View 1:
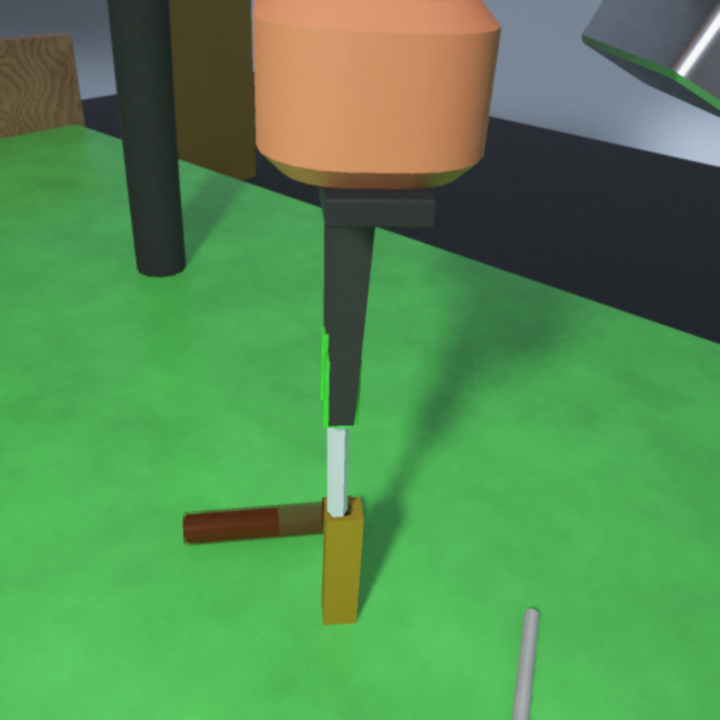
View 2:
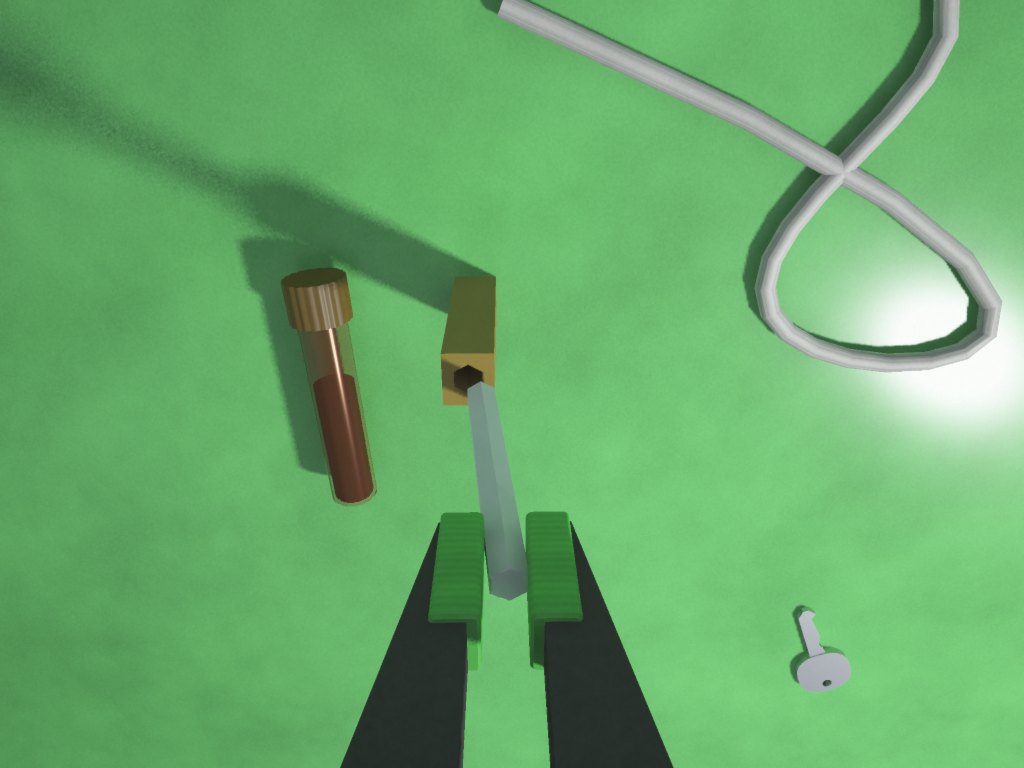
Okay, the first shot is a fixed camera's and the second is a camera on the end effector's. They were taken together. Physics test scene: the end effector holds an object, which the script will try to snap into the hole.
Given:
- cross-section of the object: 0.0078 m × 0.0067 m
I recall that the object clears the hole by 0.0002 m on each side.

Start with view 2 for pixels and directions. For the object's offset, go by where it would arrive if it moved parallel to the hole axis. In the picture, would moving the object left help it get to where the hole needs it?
Yes

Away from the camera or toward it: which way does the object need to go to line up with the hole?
toward

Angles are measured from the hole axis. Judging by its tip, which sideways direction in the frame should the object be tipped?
Right
